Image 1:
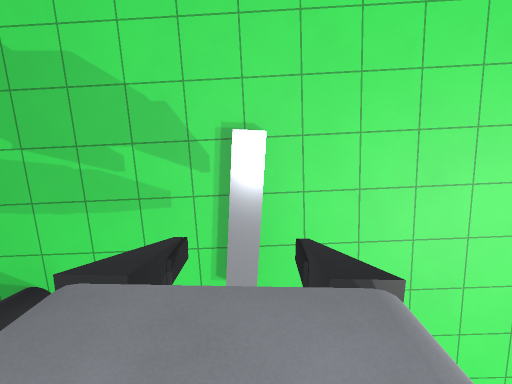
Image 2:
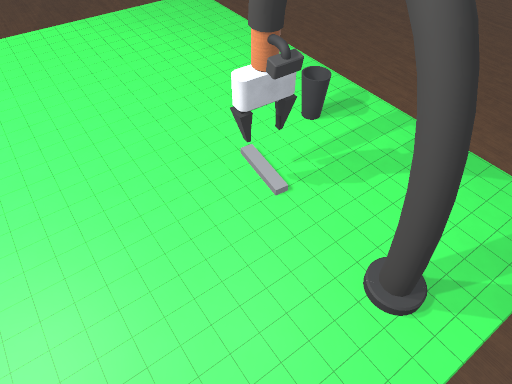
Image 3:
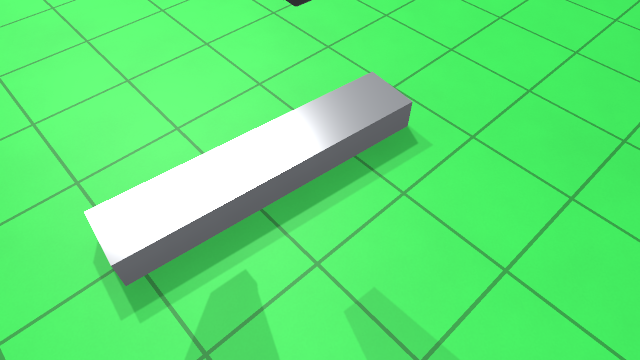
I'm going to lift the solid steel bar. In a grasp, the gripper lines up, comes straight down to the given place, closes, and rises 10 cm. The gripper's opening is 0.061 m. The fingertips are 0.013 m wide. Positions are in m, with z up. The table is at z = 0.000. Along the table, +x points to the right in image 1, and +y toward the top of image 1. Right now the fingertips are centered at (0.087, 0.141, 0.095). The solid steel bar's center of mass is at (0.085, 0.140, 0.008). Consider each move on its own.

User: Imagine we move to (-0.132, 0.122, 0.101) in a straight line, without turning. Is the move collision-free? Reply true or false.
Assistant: true

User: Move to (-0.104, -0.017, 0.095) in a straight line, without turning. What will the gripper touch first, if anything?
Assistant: The cup

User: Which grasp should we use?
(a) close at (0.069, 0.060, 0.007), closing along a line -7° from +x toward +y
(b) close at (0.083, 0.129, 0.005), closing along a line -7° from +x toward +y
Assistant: (b)
